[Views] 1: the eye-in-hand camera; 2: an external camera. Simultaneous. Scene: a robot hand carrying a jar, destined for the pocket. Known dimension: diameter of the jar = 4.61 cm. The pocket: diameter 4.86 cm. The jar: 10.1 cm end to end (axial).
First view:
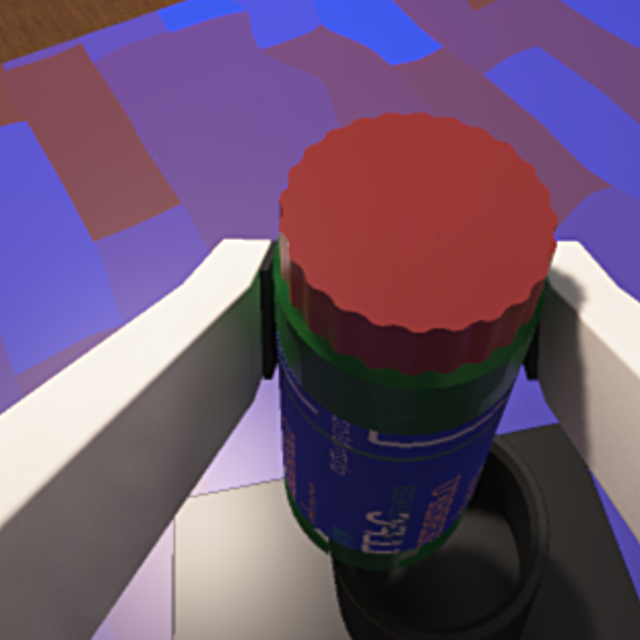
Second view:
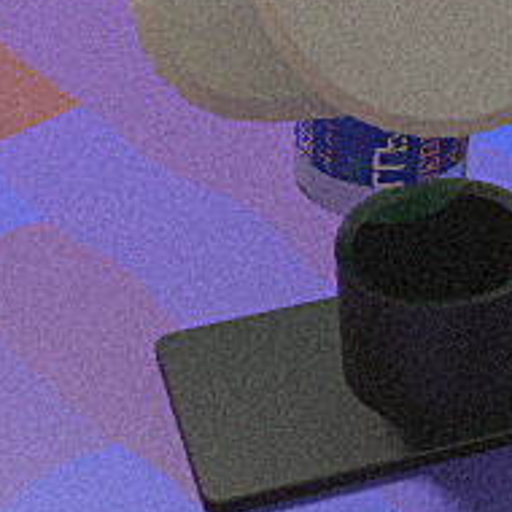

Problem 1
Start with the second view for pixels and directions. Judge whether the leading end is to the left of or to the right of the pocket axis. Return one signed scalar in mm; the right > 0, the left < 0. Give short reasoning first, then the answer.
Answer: Leading end at (379, 173), pocket at (441, 239)
Gap along the axis ≈ 20.6 mm
Pushed straight in, it lands at (383, 236)
Its miss has a component of 57.8 px to the left
Scale that way ≈ 3.72 px/mm
Offset = 57.8 / 3.72 = 15.5 mm
=> -15.5
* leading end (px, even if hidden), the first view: (378, 469)
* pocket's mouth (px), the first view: (438, 518)
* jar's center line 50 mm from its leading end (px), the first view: (394, 368)
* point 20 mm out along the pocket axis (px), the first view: (441, 484)
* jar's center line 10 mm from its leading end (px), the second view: (381, 143)
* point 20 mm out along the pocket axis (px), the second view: (438, 178)
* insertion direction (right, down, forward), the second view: [0.02, 0.87, 0.49]
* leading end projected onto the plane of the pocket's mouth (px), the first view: (379, 504)
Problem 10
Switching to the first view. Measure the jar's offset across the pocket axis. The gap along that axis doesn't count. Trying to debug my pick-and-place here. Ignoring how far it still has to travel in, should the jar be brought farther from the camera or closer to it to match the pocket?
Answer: Closer
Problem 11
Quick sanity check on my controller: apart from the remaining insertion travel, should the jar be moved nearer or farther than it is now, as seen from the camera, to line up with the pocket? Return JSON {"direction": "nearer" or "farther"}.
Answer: {"direction": "nearer"}
